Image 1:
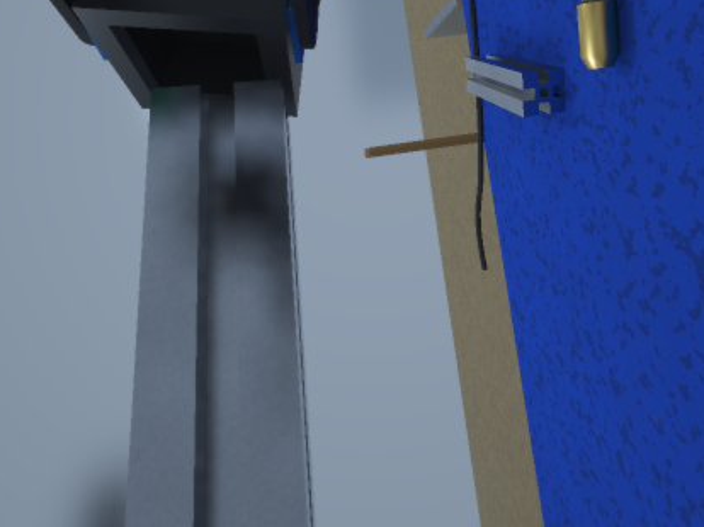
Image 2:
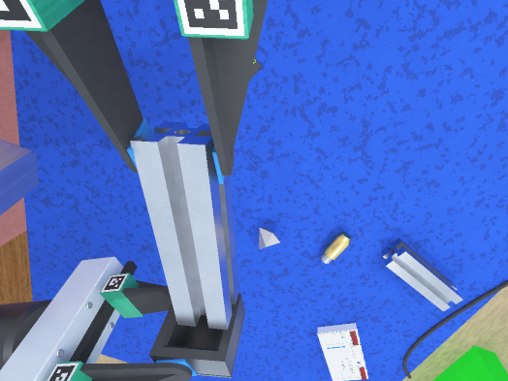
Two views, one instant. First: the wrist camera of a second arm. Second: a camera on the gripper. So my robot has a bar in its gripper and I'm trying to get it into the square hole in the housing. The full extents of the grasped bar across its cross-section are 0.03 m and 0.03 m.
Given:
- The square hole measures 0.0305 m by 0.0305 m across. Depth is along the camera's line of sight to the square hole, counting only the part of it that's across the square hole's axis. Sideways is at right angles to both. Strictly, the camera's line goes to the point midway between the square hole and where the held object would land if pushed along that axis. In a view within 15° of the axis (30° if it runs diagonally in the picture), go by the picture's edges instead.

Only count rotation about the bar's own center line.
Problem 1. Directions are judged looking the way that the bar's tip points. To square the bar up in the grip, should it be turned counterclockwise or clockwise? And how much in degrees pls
Counterclockwise, 5.3°
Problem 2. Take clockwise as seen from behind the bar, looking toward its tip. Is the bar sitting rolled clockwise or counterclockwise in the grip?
Clockwise
